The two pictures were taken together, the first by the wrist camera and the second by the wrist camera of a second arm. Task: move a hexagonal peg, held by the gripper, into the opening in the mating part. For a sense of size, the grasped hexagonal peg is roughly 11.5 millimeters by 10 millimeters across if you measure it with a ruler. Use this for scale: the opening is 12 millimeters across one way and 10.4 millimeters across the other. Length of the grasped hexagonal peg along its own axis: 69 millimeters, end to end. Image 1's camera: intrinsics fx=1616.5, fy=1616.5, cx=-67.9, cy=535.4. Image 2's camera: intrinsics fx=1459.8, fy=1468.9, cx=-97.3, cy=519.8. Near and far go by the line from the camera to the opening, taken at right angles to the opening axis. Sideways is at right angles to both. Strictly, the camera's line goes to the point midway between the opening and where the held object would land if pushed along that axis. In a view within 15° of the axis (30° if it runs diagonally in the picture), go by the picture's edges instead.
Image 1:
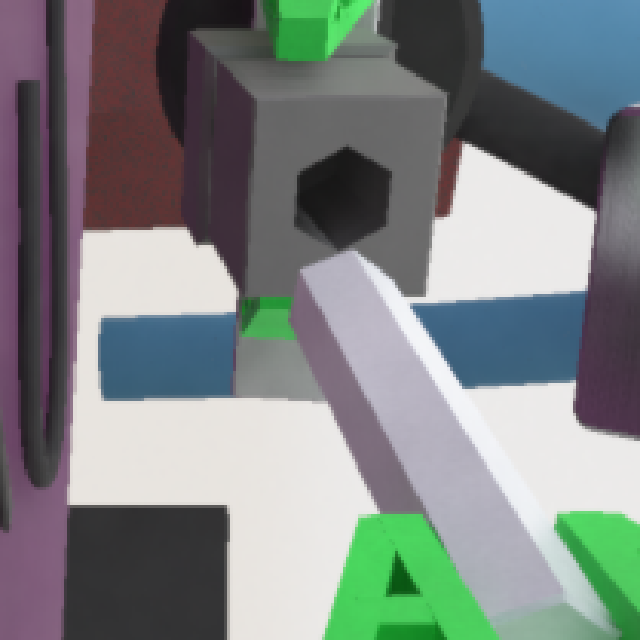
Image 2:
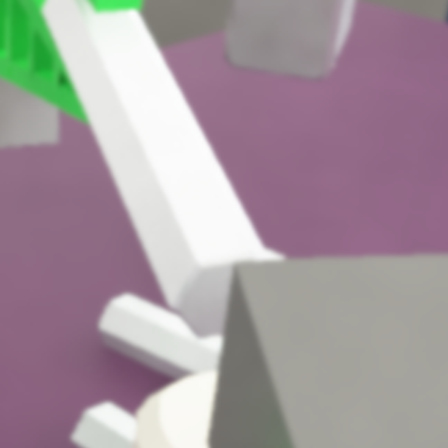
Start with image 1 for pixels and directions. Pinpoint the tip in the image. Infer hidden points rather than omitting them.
(338,298)
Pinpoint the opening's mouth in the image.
(342,199)
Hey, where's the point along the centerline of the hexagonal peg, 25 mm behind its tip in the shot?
(394,397)
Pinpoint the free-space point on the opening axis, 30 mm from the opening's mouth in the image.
(406,266)
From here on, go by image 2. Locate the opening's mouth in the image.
(338,350)
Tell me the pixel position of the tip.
(227,298)
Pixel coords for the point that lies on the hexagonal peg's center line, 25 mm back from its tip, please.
(165,170)
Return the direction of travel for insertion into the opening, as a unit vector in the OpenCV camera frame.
[0.01, 0.68, -0.73]
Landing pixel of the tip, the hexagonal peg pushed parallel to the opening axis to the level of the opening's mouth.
(249,370)
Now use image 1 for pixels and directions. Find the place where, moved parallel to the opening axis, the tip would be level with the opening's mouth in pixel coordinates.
(318,270)
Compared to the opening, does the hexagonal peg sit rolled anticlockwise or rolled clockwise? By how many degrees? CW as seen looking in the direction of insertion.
7 degrees clockwise
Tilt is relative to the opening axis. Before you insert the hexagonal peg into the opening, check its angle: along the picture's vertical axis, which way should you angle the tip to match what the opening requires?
Down
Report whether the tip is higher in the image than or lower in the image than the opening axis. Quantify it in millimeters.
8.2 mm lower
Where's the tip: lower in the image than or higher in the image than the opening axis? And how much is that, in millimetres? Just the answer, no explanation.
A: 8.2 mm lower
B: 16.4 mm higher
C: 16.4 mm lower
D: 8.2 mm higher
A
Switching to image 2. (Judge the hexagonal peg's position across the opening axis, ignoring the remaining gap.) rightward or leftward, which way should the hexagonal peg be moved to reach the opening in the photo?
rightward
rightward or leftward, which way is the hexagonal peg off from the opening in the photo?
leftward
